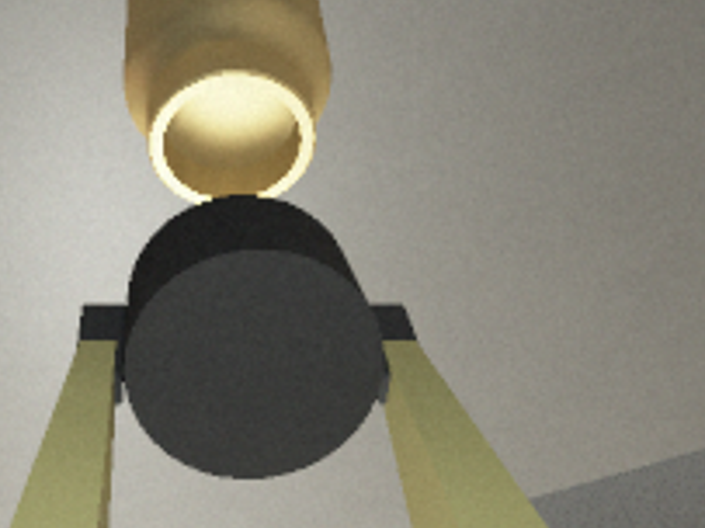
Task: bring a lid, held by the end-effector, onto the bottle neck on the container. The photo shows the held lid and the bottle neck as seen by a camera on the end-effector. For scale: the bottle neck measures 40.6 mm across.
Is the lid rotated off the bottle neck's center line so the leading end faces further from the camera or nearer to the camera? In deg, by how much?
Further, 22°
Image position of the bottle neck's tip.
(231, 145)
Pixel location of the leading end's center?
(239, 302)
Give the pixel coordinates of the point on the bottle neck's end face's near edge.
(226, 75)
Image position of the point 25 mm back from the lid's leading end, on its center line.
(251, 359)
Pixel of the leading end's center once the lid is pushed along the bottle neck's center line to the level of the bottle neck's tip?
(228, 143)
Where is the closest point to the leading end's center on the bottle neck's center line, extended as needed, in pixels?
(243, 304)
